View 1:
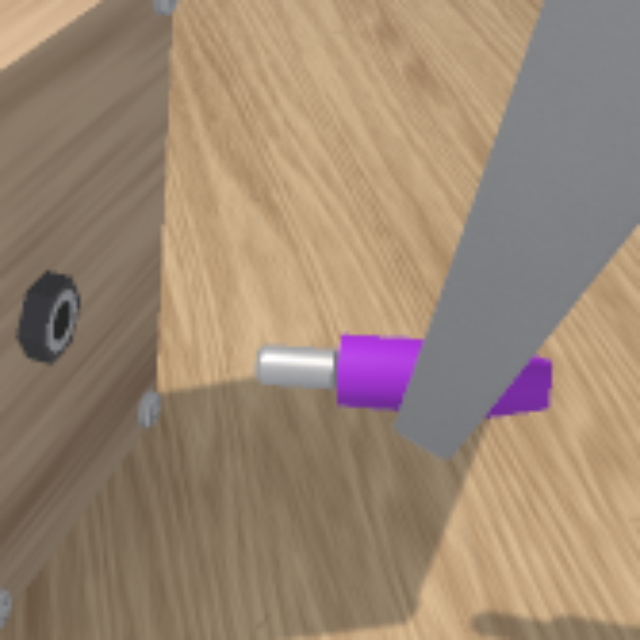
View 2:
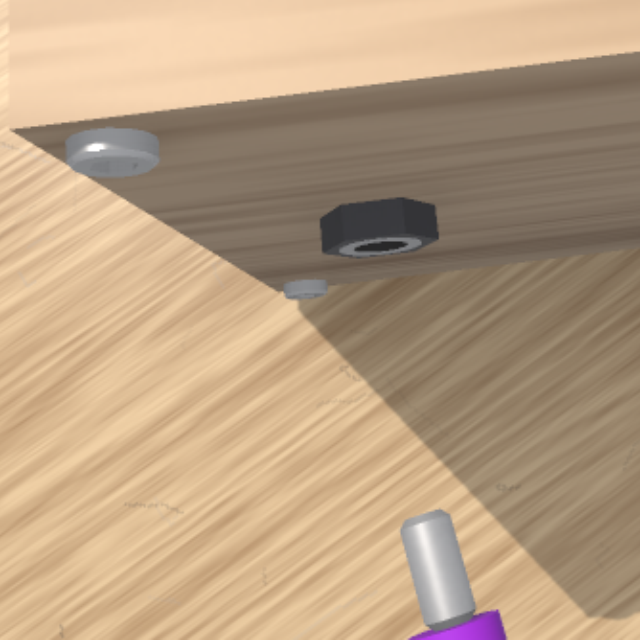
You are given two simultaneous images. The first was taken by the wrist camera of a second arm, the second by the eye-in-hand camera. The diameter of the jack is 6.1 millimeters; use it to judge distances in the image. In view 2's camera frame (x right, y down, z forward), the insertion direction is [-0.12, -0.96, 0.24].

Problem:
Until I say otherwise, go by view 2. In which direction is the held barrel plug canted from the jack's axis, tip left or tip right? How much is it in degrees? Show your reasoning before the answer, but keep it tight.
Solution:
Tip at (422, 514)
10 mm back along its center line: (450, 614)
If it were straight, that would be at (433, 617)
The difference has a component of 16.7 px right
At about 9.86 px/mm, that's 16.7 / 9.86 = 1.7 mm
Its back end leans asin(1.7 / 10) = 10° that way, so its tip points left
=> Left, 10 deg
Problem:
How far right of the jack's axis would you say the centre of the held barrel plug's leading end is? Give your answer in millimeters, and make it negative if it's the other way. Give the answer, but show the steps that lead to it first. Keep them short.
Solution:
Tip at (422, 514), jack at (380, 246)
Gap along the axis ≈ 28.8 mm
Pushed straight in, it lands at (394, 244)
Its miss has a component of 14.3 px right
Scale that way ≈ 8.96 px/mm
Offset = 14.3 / 8.96 = 1.6 mm
=> +1.6
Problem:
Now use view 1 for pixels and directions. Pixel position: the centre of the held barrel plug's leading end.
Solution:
(257, 363)
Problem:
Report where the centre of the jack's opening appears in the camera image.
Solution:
(61, 321)
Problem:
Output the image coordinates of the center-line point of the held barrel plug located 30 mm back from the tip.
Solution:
(492, 380)
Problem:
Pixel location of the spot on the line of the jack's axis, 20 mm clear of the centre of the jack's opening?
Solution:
(192, 354)
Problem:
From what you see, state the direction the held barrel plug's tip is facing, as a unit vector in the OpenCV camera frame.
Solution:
[-0.94, -0.05, 0.34]
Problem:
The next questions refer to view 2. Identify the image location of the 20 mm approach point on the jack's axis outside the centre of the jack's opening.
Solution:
(399, 429)
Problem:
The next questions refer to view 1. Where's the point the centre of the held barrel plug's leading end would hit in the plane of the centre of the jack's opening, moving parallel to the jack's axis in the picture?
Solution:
(66, 315)
